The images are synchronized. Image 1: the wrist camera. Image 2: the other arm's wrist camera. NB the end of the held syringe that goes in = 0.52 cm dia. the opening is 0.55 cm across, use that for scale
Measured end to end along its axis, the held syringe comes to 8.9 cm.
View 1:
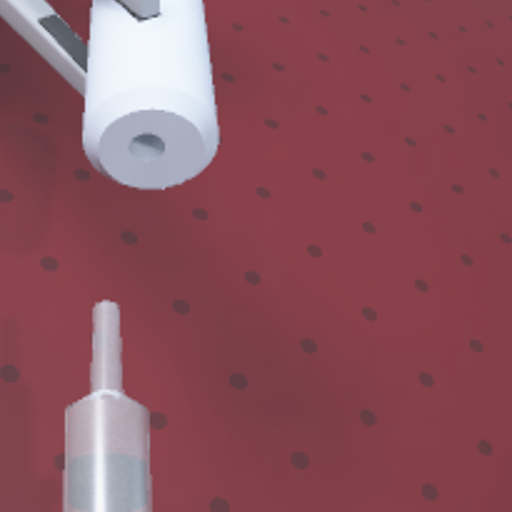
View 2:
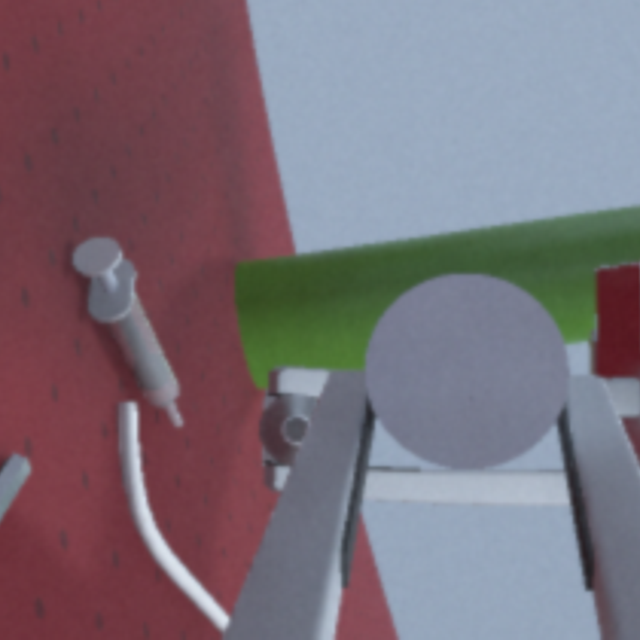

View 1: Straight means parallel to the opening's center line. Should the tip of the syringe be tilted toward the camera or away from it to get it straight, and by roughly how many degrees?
Away from the camera, 9°
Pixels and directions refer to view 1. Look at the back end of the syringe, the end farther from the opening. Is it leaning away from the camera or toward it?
Away
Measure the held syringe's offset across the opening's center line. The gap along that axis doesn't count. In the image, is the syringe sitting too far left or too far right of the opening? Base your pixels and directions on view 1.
Left
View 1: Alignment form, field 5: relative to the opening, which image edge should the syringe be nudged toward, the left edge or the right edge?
Right edge
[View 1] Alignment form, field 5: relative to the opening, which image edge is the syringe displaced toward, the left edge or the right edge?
Left edge
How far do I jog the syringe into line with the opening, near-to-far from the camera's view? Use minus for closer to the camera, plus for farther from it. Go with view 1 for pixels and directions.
-25.8 mm
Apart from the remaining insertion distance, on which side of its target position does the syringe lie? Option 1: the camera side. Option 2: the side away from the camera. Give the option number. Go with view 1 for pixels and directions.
2
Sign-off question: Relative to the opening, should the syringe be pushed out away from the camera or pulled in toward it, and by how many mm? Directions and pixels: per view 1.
In toward the camera, 25.8 mm
